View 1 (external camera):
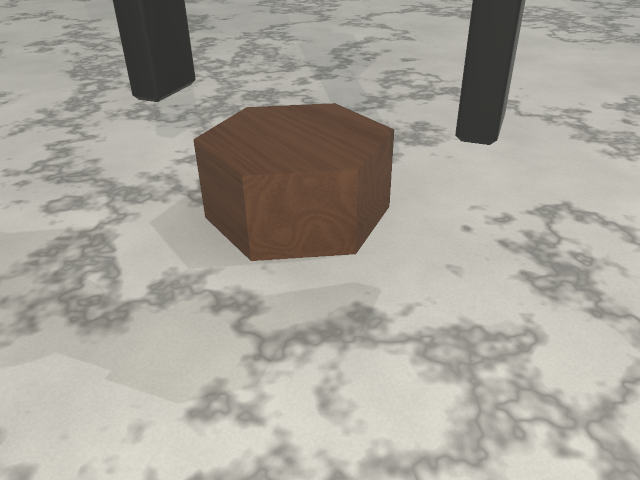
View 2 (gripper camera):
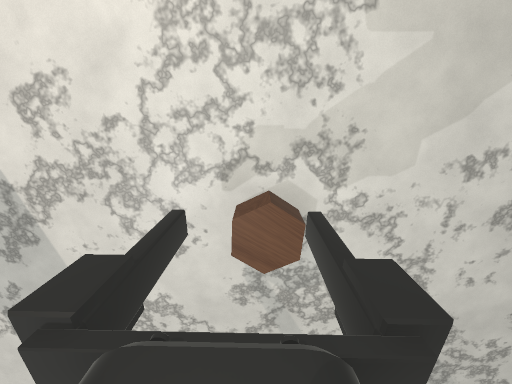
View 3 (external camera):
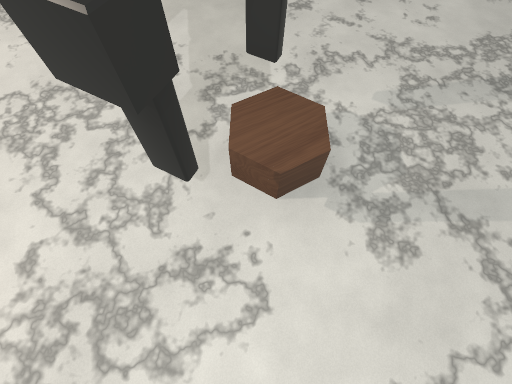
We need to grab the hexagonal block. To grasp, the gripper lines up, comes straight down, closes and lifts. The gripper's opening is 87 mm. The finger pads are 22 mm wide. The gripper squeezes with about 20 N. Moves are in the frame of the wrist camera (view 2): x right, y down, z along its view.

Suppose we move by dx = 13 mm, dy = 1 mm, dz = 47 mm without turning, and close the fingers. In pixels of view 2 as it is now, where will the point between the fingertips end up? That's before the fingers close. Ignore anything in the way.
(262, 216)

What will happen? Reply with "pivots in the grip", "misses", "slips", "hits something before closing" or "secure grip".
secure grip
